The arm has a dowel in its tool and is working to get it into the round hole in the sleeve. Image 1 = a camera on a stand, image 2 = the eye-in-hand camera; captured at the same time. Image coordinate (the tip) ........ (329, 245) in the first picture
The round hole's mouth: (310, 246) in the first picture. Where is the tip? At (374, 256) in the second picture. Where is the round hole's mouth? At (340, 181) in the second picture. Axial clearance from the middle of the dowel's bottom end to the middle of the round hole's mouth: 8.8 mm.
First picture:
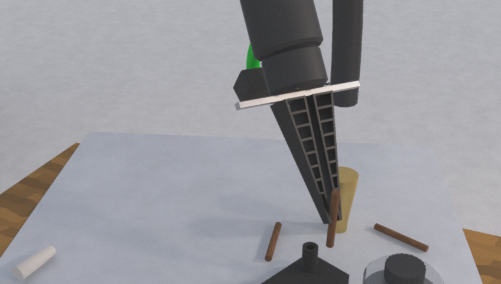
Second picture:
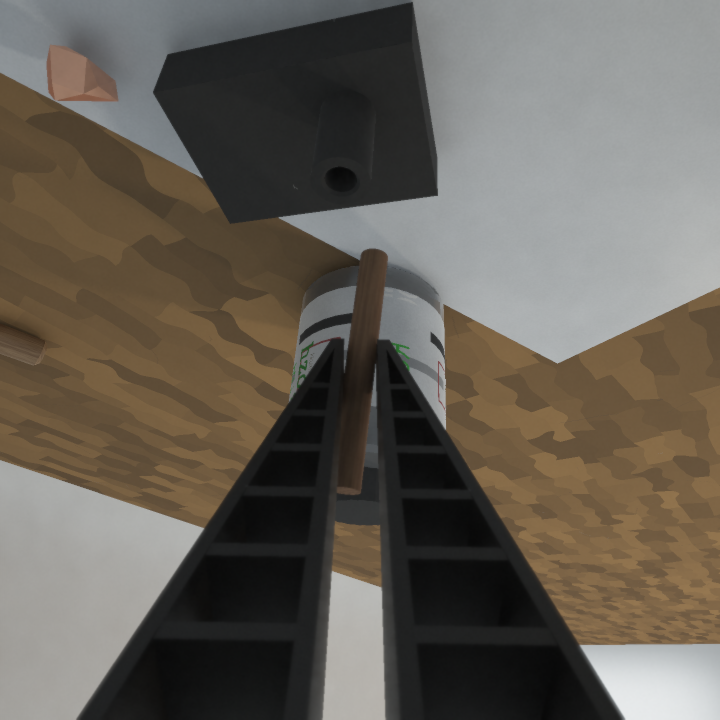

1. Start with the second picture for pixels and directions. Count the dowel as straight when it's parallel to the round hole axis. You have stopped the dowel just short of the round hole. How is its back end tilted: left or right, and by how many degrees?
Left, 3°
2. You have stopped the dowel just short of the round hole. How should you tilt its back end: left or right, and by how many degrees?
Right, 3°
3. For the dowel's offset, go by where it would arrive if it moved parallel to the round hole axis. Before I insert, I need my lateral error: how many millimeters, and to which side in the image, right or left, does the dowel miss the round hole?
10 mm, right
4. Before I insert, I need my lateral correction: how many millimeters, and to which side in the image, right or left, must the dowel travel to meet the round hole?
10 mm, left
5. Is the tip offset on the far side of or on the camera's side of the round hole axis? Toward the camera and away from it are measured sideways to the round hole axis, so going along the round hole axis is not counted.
Far side
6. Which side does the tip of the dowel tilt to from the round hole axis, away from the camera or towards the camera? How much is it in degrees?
Towards, 7°
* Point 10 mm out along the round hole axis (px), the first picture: (311, 237)
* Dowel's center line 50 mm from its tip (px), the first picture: (334, 203)
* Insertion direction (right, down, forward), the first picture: [-0.01, 0.89, 0.46]
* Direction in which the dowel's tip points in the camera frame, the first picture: [-0.02, 0.82, 0.57]
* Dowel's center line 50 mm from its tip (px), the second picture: (351, 439)
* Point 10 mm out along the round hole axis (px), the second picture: (337, 211)
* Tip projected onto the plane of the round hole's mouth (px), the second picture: (375, 231)
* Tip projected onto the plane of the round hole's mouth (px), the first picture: (329, 252)
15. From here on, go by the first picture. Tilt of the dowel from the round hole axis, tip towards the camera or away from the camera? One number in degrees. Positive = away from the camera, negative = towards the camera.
7
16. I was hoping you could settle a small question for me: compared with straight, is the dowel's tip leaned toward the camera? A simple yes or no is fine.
No
